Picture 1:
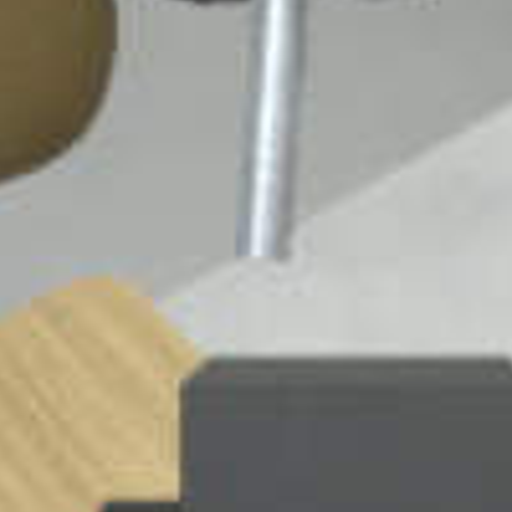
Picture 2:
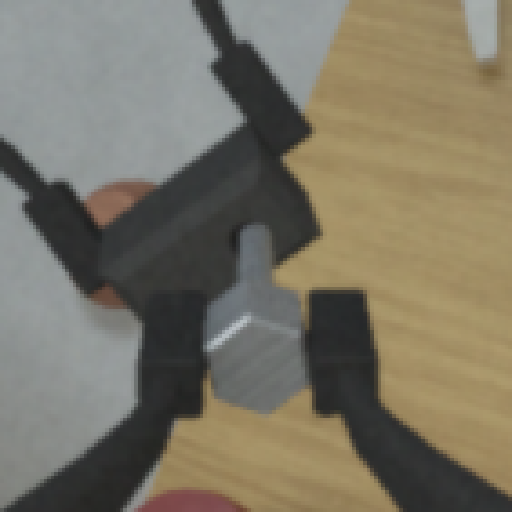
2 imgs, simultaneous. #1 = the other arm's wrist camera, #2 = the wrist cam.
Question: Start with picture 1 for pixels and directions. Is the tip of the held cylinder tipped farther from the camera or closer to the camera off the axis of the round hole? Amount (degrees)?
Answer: farther, 1 degree
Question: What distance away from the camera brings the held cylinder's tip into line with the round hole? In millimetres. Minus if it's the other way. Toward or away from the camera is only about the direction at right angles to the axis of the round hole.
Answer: 3
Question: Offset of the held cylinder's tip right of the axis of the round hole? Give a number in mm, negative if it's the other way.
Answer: -2
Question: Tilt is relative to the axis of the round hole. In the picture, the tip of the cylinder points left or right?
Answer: left
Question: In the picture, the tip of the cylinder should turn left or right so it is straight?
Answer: right
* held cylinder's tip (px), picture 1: (261, 260)
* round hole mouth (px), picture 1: (289, 355)
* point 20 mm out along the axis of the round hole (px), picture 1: (289, 133)
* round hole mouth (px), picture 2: (249, 240)
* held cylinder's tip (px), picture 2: (255, 239)
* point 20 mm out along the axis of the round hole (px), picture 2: (260, 295)
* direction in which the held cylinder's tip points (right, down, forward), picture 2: [-0.02, -0.33, 0.94]
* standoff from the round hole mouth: 8 mm
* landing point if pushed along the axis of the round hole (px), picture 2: (251, 218)
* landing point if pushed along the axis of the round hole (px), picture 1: (261, 355)
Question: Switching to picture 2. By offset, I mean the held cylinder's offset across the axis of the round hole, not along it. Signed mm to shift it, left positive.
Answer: 1 mm
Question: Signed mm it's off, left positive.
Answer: -1 mm
